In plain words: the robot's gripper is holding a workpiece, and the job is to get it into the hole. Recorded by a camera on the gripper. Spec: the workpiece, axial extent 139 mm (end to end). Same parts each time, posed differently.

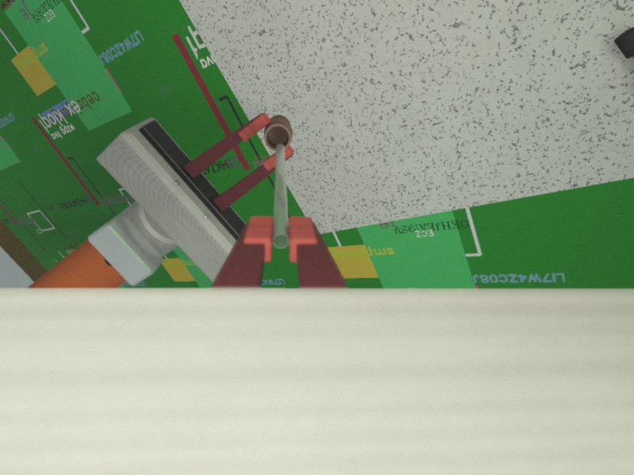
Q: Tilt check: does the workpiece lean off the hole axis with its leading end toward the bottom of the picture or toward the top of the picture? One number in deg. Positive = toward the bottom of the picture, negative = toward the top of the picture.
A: -6

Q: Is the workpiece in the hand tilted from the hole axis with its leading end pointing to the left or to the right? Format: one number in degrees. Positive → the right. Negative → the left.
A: 0

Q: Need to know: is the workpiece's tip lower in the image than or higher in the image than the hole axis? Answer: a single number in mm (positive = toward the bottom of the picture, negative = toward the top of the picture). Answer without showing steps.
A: 5.2

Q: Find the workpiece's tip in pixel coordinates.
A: [280, 148]

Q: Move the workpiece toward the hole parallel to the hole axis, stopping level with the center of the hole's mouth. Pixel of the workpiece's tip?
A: [280, 146]

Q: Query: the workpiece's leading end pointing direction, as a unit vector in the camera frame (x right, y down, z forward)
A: [-0.08, -0.41, 0.91]

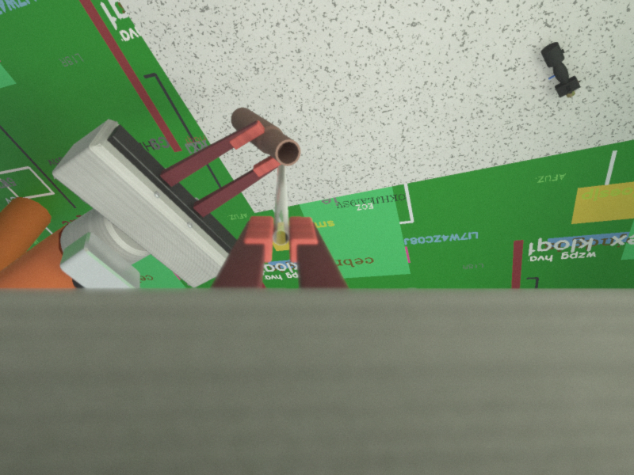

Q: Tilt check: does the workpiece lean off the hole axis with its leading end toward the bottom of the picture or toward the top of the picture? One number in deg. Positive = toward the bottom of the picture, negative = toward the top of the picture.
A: 9

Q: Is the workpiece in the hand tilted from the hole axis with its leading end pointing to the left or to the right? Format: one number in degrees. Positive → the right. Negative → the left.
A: 19

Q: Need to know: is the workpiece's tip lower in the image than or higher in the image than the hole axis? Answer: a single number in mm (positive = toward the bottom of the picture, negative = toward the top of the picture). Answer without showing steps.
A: 7.2

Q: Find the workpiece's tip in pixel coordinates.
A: [281, 168]

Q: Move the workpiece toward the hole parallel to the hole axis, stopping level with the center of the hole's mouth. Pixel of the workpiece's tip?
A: [277, 165]

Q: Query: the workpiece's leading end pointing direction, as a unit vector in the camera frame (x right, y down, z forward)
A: [-0.08, -0.31, 0.95]

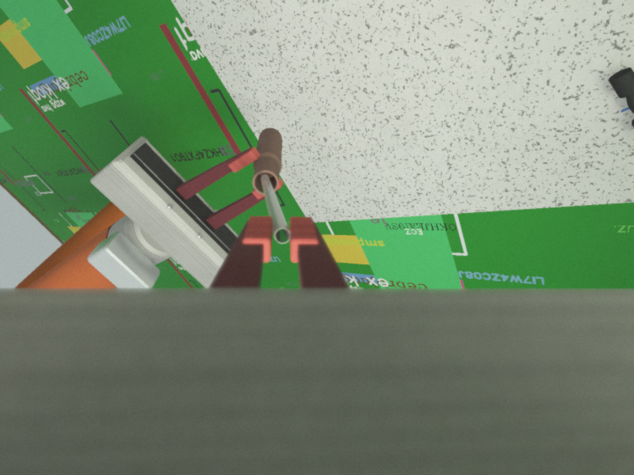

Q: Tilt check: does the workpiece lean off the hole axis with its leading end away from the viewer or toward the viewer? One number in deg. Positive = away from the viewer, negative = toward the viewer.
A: 12

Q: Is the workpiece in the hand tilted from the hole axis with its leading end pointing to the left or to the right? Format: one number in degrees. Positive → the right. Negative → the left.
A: -3

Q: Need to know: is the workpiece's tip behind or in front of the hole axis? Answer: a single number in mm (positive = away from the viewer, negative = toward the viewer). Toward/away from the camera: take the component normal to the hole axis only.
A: -6.2

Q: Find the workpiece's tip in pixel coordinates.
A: [264, 178]

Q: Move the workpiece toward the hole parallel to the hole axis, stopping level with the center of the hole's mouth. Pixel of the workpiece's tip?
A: [265, 173]

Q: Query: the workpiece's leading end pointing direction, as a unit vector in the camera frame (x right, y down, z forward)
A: [-0.16, -0.26, 0.95]

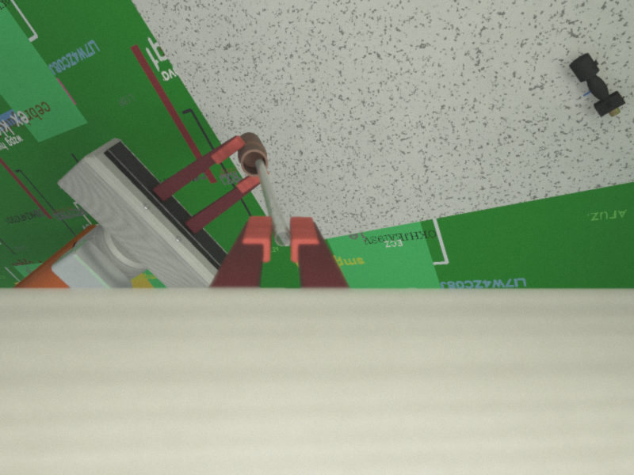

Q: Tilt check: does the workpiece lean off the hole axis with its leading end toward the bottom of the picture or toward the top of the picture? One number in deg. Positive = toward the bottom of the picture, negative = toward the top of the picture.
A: -1

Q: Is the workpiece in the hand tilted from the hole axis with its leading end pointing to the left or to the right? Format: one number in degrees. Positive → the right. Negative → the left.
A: 0

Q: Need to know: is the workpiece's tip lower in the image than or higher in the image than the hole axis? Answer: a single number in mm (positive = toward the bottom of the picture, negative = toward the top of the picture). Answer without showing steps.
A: -0.6

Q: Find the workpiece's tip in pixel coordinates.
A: [259, 163]

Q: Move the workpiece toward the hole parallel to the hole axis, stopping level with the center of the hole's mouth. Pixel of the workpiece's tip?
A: [259, 162]

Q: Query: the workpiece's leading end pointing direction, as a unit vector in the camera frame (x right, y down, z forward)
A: [-0.18, -0.34, 0.92]

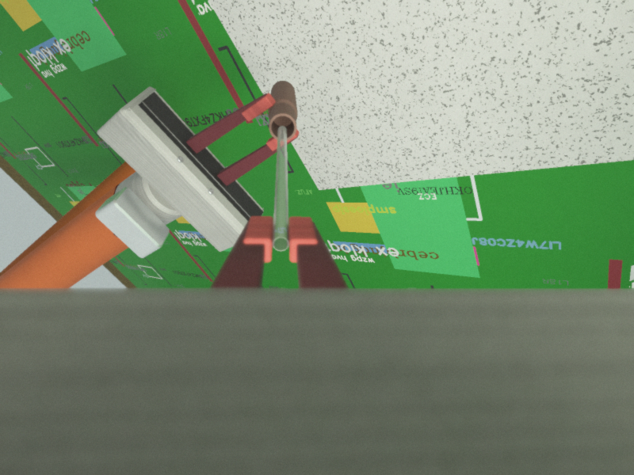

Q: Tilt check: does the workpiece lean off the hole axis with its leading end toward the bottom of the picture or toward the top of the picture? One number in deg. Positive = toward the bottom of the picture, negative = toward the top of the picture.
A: 0

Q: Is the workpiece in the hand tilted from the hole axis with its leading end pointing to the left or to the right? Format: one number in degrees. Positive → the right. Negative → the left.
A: 0

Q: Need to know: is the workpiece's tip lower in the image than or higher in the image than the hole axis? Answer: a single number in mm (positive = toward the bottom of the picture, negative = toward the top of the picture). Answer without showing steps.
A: -0.7

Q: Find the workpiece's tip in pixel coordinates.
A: [282, 130]

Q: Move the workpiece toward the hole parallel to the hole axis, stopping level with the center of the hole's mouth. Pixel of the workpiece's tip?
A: [282, 126]

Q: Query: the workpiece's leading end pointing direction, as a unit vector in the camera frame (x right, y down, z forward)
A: [-0.07, -0.49, 0.87]

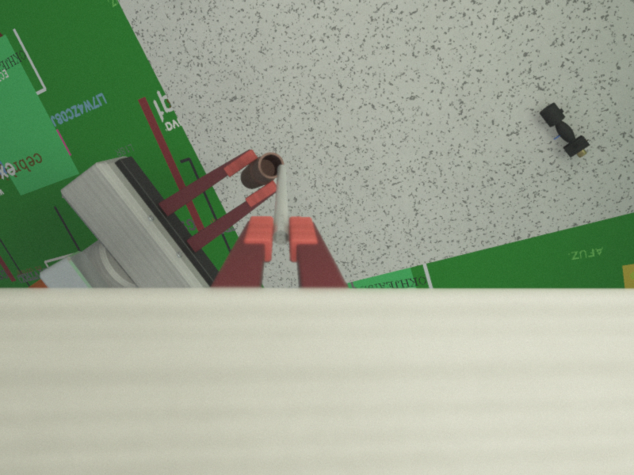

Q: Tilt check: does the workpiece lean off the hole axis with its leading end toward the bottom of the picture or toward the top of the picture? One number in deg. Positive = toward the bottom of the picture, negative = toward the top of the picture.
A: -14

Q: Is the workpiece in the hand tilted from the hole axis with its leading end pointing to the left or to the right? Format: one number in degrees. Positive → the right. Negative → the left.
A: 10

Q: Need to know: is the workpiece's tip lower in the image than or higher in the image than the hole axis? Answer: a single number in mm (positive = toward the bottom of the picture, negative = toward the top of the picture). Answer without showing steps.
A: 3.3

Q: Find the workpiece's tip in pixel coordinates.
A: [281, 168]

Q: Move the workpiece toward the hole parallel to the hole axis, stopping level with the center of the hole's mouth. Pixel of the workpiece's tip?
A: [277, 170]

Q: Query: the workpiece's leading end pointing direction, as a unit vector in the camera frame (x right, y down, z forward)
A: [-0.08, -0.31, 0.95]

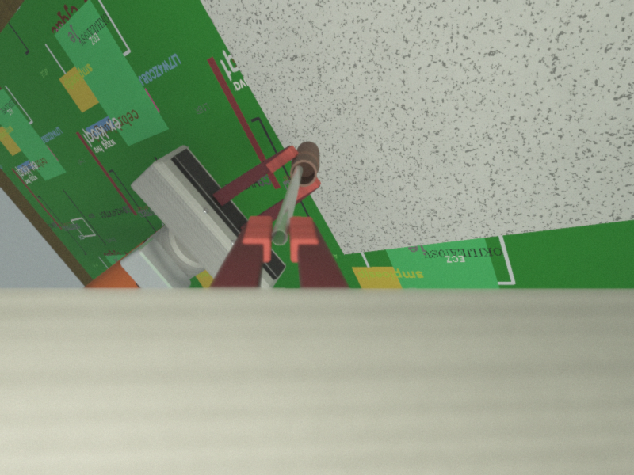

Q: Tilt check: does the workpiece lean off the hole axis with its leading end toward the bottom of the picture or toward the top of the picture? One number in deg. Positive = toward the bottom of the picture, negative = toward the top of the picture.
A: 0

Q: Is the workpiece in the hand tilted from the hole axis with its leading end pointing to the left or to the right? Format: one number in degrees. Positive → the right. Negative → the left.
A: 0

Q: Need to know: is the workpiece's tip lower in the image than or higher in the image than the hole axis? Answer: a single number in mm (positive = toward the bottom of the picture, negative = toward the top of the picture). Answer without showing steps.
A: -2.8

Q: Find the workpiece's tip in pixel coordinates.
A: [298, 169]

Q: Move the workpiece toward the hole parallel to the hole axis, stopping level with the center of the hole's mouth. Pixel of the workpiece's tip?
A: [299, 169]

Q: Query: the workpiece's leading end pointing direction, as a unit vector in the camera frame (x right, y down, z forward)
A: [0.00, -0.31, 0.95]

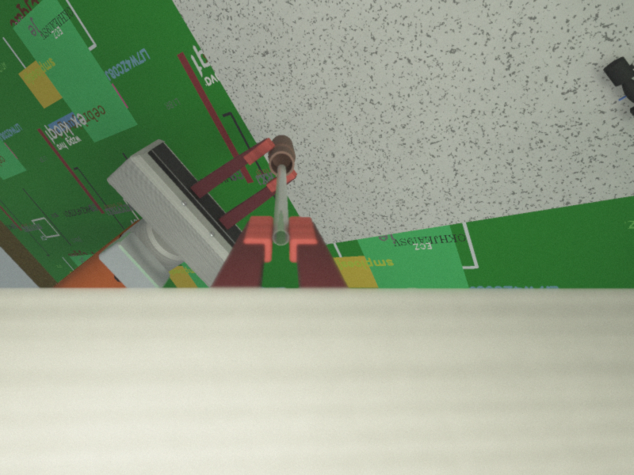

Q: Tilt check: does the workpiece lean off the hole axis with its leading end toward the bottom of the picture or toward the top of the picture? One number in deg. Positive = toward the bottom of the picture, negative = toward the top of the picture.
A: 0

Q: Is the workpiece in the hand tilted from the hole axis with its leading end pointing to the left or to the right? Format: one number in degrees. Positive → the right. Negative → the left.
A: 0

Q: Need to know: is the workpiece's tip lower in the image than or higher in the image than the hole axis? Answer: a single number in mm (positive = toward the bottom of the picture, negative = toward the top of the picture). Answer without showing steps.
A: 0.0

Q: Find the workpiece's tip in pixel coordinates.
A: [281, 168]

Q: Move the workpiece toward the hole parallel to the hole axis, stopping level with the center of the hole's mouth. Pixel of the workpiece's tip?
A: [281, 164]

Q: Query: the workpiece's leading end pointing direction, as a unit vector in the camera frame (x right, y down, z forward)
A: [-0.08, -0.31, 0.95]
